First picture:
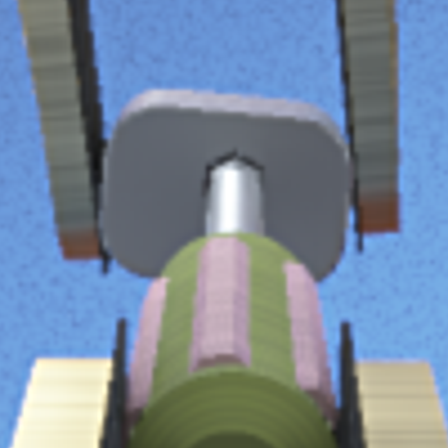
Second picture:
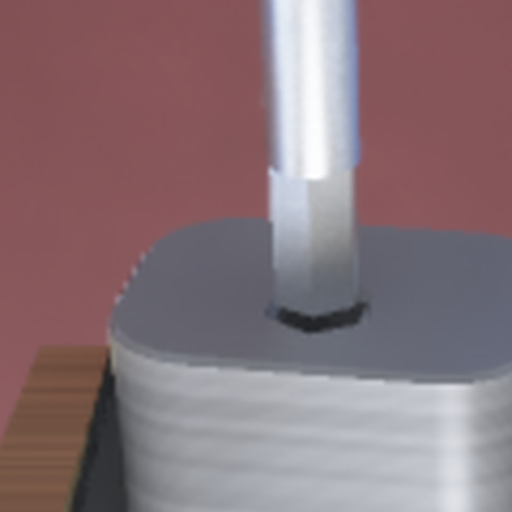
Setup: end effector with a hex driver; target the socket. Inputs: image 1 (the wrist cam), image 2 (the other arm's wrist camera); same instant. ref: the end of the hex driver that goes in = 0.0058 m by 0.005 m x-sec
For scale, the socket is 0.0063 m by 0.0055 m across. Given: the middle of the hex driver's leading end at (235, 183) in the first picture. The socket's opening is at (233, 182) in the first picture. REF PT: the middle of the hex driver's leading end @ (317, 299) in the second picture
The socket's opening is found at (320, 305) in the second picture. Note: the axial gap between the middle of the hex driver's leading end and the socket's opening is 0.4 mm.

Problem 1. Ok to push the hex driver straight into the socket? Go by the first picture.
Not yet. Turn the hex driver 4.9 deg clockwise, as seen from its back end. Then slide it straight in.
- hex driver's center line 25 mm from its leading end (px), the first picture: (234, 218)
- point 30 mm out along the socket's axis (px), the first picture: (233, 225)
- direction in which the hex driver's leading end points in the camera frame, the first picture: [0.01, -0.25, 0.97]
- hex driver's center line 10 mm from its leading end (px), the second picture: (312, 158)
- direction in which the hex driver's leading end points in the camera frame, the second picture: [0.03, 0.86, 0.51]
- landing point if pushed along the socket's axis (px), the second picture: (318, 305)
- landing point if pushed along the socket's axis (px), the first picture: (235, 182)
